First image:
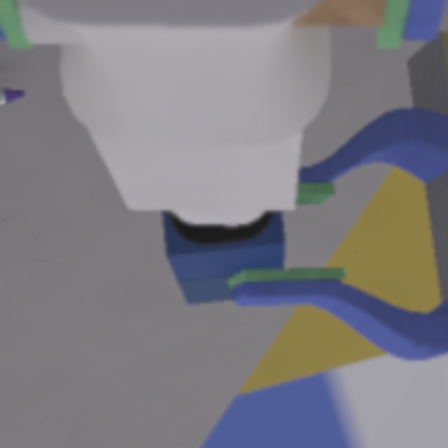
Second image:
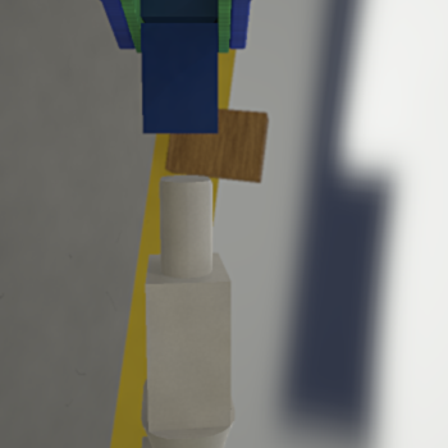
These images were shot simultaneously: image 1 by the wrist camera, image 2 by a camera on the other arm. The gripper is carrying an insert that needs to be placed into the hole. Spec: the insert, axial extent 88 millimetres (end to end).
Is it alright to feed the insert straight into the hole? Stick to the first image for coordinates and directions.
No. Twist the insert 6.5° counterclockwise, as seen from its tail end. Then guide it straight in.
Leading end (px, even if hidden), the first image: [219, 192]
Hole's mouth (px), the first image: [221, 207]
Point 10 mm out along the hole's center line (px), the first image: [218, 192]
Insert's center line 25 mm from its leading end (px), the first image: [211, 144]
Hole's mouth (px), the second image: [184, 133]
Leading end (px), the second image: [185, 178]
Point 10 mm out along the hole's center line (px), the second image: [184, 175]
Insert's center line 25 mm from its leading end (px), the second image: [186, 278]
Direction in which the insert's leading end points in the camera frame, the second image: [0.00, -0.99, -0.12]
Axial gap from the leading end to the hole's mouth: 10.8 mm
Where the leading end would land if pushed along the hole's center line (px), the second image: [184, 133]
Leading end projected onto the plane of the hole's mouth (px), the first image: [222, 208]
